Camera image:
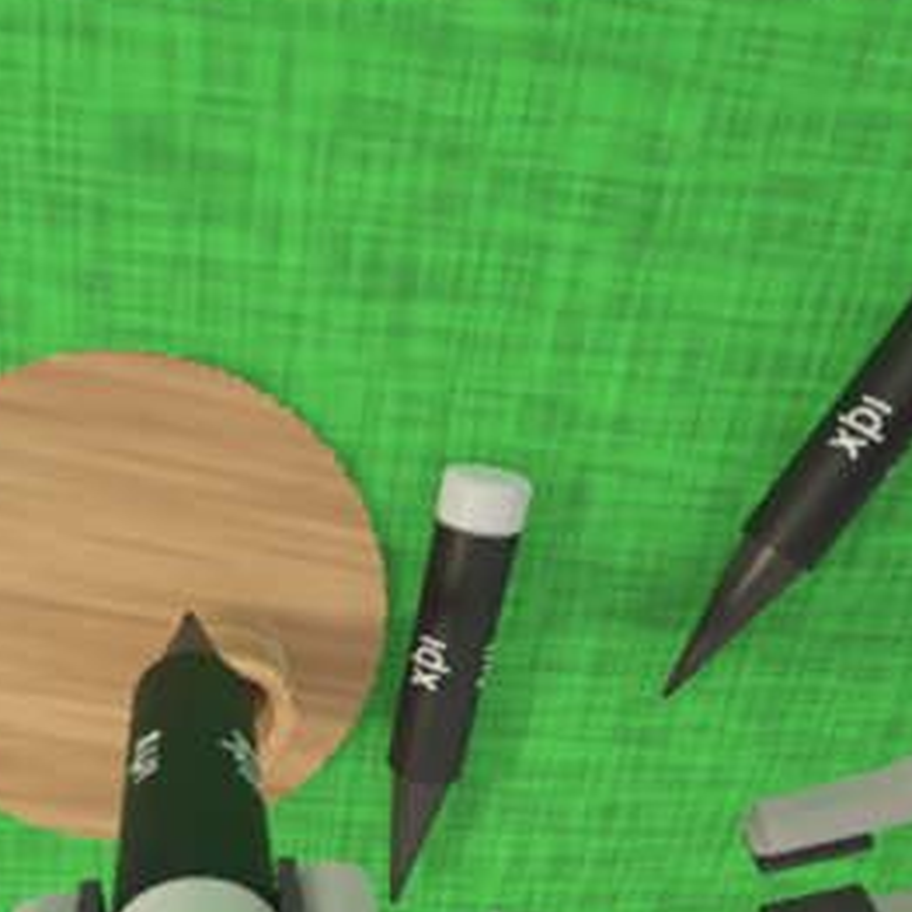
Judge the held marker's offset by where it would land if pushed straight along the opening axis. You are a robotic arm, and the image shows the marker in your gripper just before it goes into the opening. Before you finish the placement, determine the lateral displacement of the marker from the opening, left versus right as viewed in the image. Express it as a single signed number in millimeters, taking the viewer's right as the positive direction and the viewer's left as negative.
-5.3 mm
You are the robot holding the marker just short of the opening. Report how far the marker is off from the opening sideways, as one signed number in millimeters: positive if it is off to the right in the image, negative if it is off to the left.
-5.3 mm
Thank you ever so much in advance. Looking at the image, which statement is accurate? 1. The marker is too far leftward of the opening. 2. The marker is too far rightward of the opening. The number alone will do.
1
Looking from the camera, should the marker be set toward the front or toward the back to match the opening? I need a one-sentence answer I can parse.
It should be set toward the back.
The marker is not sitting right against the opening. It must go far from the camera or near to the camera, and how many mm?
Far from the camera, by 20.5 mm.
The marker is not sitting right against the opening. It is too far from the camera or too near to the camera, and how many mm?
Too near to the camera, by 20.5 mm.
